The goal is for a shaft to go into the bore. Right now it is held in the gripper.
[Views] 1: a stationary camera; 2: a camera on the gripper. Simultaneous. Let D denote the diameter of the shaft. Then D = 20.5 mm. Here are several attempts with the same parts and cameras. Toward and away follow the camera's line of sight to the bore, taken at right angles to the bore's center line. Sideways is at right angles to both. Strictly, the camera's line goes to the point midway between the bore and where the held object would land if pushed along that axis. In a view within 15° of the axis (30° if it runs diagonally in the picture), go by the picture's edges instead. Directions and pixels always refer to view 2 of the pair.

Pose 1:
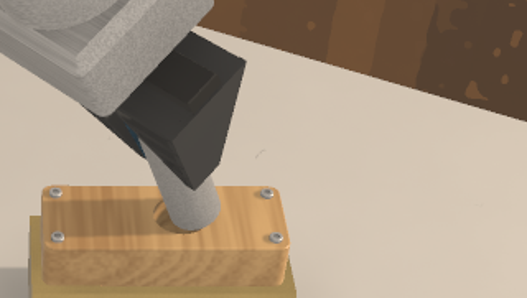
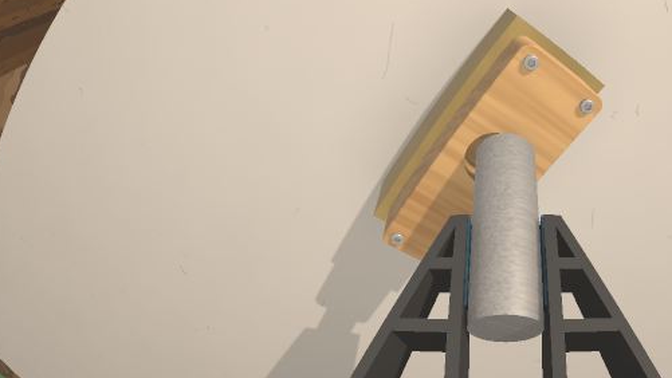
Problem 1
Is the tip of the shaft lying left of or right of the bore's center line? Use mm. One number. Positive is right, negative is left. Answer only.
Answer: 4
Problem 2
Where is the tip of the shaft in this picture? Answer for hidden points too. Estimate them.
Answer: (505, 154)
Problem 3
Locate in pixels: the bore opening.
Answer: (494, 160)

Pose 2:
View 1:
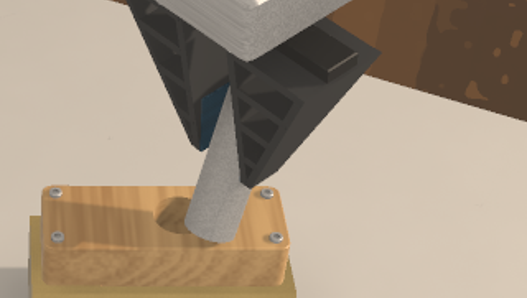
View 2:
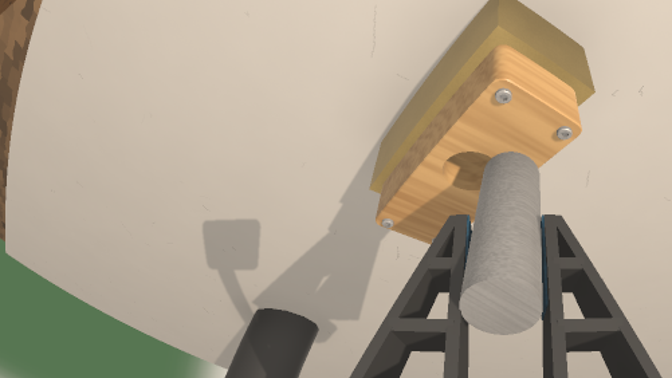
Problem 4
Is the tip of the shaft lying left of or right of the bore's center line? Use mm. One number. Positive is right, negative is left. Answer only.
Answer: 15
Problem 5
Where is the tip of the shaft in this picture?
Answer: (511, 176)
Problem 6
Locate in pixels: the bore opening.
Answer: (471, 172)

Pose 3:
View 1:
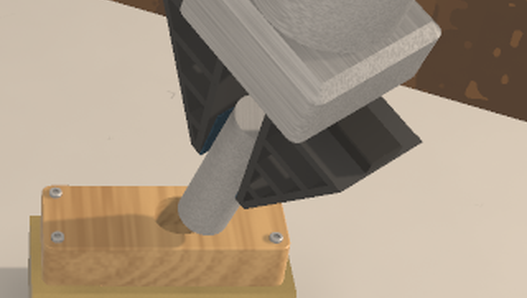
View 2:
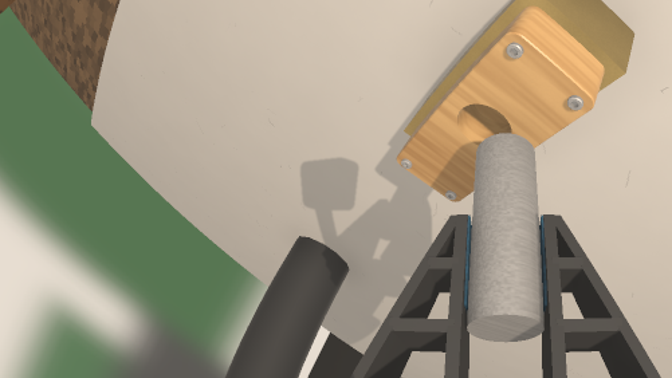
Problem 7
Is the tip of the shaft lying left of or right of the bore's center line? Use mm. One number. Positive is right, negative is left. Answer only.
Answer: 11
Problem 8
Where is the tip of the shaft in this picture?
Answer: (505, 154)
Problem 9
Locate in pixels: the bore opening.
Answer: (484, 127)

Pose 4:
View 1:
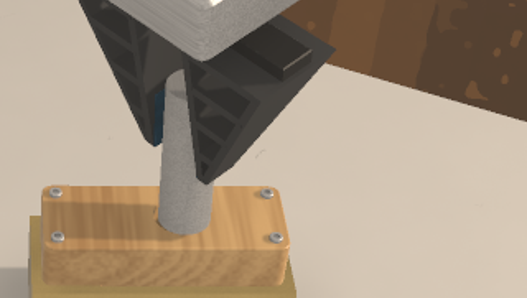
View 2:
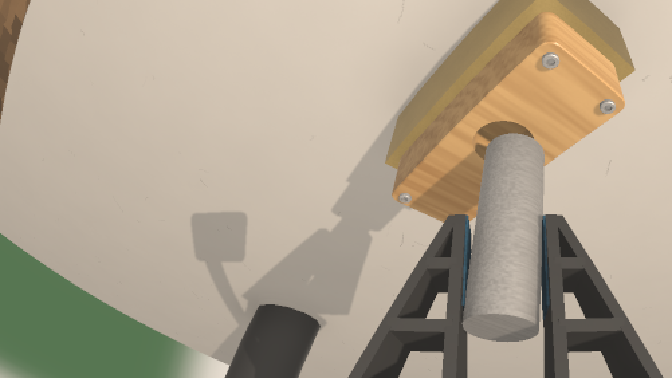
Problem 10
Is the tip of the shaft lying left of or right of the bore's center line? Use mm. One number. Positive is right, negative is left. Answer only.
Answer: 4
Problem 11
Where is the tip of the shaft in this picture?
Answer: (514, 155)
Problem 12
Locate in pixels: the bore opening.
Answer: (503, 144)

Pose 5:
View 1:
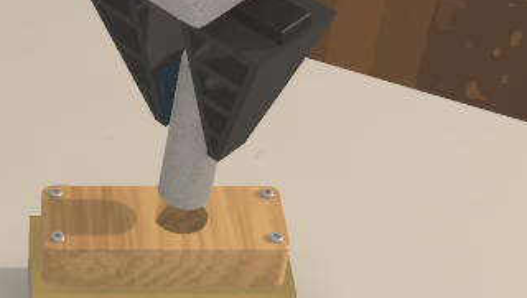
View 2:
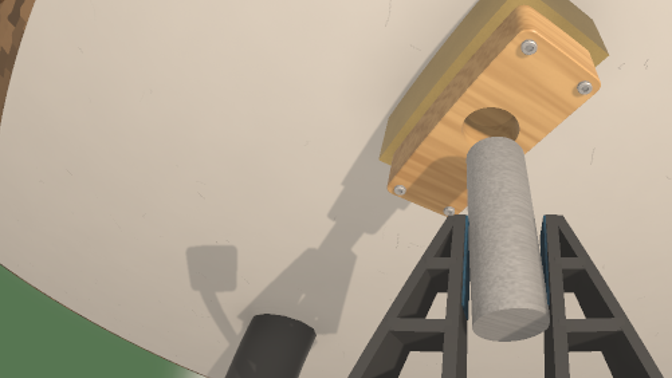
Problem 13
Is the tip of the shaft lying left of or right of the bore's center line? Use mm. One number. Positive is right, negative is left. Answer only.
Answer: 1
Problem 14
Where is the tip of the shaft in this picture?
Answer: (495, 159)
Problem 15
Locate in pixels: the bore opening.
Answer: (490, 130)

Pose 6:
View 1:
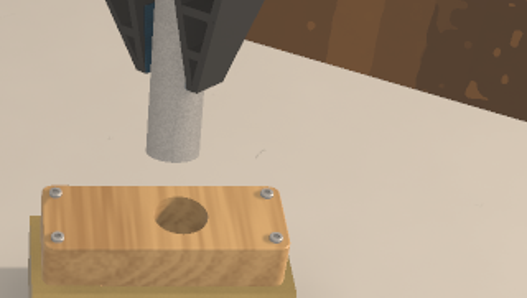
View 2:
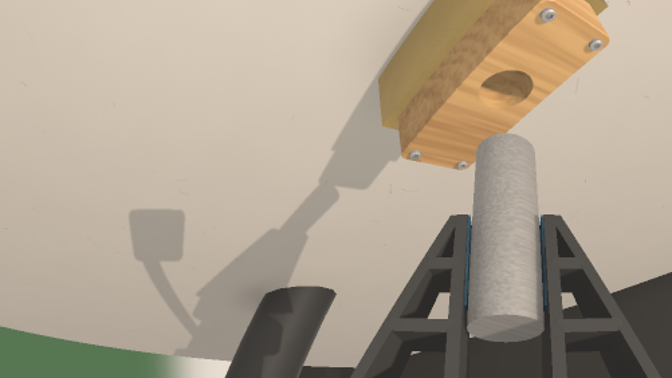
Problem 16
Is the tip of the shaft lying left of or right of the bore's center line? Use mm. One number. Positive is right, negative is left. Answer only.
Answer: -7
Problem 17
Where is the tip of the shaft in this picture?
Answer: (505, 154)
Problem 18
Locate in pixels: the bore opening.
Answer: (505, 90)
